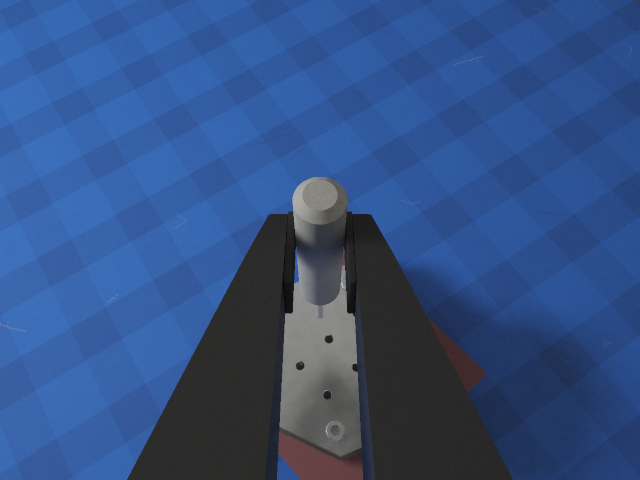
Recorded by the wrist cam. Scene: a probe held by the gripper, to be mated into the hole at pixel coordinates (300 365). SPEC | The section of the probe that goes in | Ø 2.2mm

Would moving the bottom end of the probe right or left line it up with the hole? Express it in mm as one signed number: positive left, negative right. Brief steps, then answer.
Bottom at (320, 318), hole at (300, 365)
Gap along the axis ≈ 32.9 mm
Pushed straight in, it lands at (323, 346)
Its miss has a component of 23.3 px right
Scale that way ≈ 2.8 px/mm
Offset = 23.3 / 2.8 = 8.3 mm
Answer: +8.3

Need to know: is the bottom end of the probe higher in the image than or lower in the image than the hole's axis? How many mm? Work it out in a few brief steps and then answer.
Bottom at (320, 318), hole at (300, 365)
Gap along the axis ≈ 32.9 mm
Pushed straight in, it lands at (323, 346)
Its miss has a component of 18.8 px toward the top of the picture
Scale that way ≈ 2.77 px/mm
Offset = 18.8 / 2.77 = 6.8 mm
Answer: higher, 6.8 mm

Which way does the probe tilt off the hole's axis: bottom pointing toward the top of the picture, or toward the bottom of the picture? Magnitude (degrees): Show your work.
Bottom at (320, 318)
50 mm back along its center line: (320, 249)
If it were straight, that would be at (311, 253)
The difference has a component of 3.6 px toward the top of the picture
At about 3.91 px/mm, that's 3.6 / 3.91 = 0.9 mm
Its top leans asin(0.9 / 50) = 1° that way, so its bottom points toward the bottom of the picture
Answer: down, 1°

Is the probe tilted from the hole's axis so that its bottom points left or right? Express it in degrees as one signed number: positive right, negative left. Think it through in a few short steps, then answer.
Bottom at (320, 318)
50 mm back along its center line: (320, 249)
If it were straight, that would be at (311, 253)
The difference has a component of 8.1 px right
At about 4.28 px/mm, that's 8.1 / 4.28 = 1.9 mm
Its top leans asin(1.9 / 50) = 2° that way, so its bottom points left
Answer: -2

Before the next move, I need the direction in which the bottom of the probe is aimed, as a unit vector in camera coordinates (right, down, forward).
[0.00, 0.44, 0.90]
